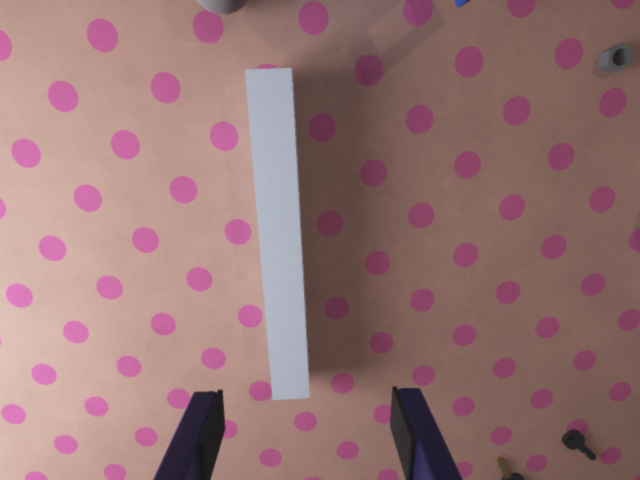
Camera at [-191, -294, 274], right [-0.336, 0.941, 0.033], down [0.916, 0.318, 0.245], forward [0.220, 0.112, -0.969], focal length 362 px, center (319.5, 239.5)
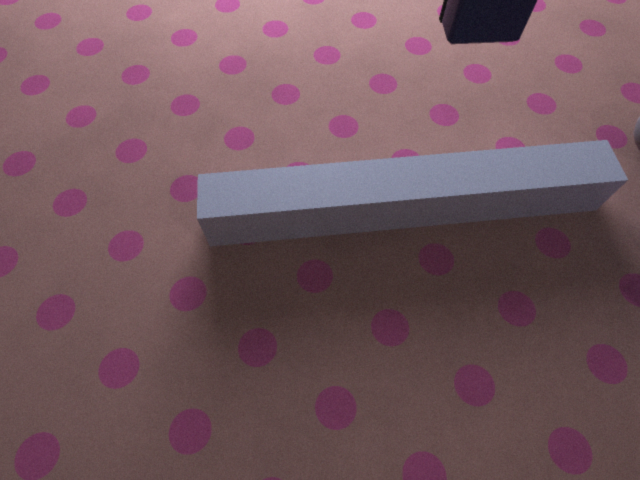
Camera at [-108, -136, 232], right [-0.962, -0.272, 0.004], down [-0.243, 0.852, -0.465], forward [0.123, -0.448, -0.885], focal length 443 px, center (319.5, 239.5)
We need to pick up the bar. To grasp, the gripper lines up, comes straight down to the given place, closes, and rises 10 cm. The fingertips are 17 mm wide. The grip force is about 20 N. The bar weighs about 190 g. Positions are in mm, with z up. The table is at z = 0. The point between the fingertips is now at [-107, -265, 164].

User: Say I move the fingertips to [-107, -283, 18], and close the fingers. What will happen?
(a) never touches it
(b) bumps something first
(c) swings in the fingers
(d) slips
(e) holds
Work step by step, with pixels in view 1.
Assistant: Open fingertips: [245, 265] and [324, 264]
Their height above the table: 18 mm
Way in: clear.
The fingers overlap it by 14 mm from their tips.
Width at the pads: 28 mm
Once gripped, the pads press on it head-on.
Weight: about 190 g
Center of mass: [282, 246], 14 mm horizontally from the middle of where it's gripped
The pads can hold that.
Answer: e
